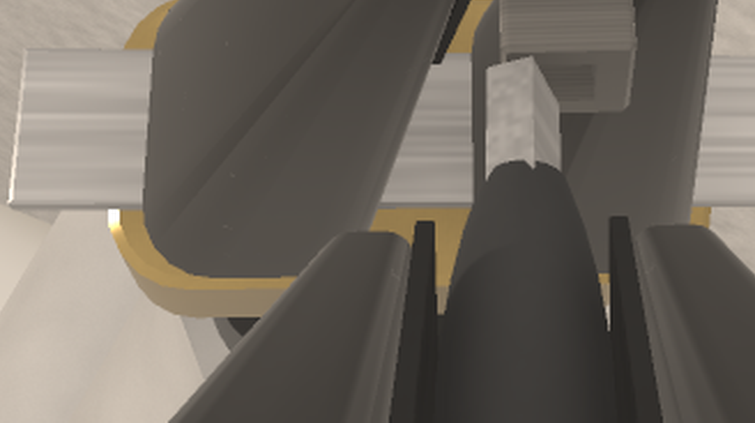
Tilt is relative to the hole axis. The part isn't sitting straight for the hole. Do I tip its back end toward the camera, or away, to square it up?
Away
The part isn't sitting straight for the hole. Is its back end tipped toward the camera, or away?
Toward
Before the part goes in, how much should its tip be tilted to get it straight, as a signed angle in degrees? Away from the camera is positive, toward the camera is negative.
-16°
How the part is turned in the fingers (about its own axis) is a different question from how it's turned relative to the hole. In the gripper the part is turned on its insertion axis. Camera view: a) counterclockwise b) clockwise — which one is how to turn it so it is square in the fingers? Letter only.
b
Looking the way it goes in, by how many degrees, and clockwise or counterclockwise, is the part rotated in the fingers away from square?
It's rotated 20° counterclockwise away from square.
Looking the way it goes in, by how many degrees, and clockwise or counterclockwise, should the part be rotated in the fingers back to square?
It should be rotated 20° clockwise back to square.
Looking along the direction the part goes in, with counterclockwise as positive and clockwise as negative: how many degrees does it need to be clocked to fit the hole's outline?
-20°
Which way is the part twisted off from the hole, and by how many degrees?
Counterclockwise, 20°
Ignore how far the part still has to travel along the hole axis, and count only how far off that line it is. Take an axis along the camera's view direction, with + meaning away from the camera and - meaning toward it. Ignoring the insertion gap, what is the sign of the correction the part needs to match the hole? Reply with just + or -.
+
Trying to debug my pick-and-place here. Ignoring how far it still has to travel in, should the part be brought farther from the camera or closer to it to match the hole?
Farther
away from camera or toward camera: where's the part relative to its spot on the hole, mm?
toward camera, 2.2 mm
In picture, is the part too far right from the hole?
No
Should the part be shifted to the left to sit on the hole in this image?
No
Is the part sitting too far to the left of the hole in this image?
Yes
